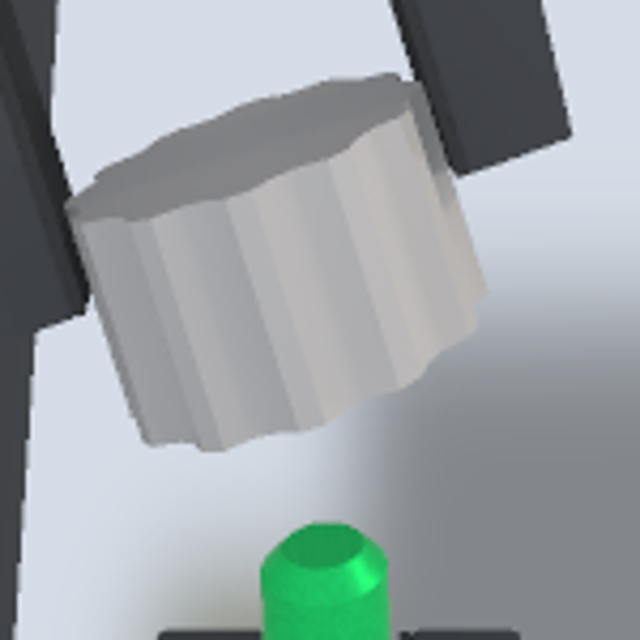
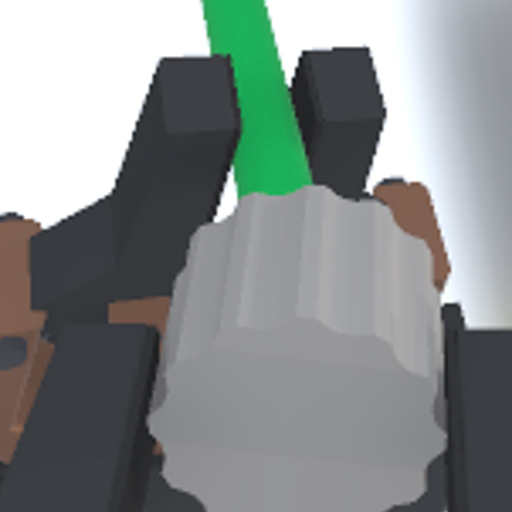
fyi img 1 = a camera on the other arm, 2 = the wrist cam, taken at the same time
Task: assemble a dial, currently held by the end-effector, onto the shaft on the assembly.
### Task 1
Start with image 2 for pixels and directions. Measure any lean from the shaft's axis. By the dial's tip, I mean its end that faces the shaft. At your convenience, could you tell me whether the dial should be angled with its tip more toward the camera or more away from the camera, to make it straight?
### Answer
Toward

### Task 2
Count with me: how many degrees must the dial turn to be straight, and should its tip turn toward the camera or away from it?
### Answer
7 degrees, toward the camera.

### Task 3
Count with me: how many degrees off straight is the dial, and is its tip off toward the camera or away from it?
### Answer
7 degrees, away from the camera.

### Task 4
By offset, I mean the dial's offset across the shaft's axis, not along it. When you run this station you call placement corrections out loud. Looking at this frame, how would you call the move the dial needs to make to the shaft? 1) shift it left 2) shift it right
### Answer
1

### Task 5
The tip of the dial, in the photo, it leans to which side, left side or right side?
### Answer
right

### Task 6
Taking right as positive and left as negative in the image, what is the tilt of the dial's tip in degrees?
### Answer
14°

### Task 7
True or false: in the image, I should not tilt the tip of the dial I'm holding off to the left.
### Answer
False

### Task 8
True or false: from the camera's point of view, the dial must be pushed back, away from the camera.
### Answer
True
